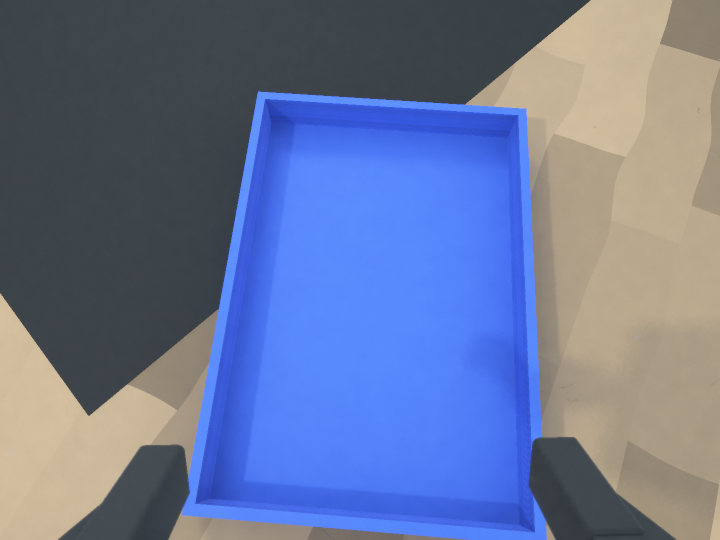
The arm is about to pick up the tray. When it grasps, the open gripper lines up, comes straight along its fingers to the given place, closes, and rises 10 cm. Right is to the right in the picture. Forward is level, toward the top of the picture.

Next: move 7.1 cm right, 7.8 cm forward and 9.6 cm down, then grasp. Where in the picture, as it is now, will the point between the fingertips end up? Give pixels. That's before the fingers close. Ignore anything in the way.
[525, 261]

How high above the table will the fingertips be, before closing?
1.8 cm

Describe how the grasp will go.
It's held firmly, and lifts cleanly.

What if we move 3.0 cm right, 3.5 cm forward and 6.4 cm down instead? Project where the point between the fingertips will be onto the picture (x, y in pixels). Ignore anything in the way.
[449, 347]
